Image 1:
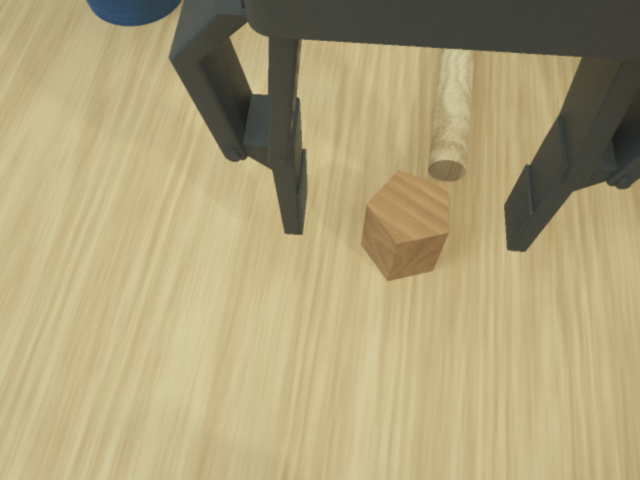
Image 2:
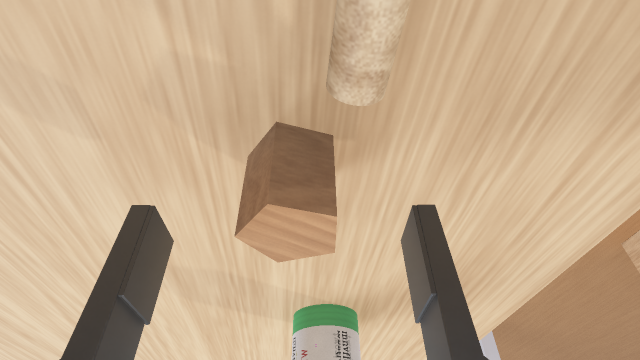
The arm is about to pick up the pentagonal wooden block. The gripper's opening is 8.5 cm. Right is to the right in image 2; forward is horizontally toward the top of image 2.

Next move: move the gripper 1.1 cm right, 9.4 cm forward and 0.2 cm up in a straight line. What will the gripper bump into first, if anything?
Nothing
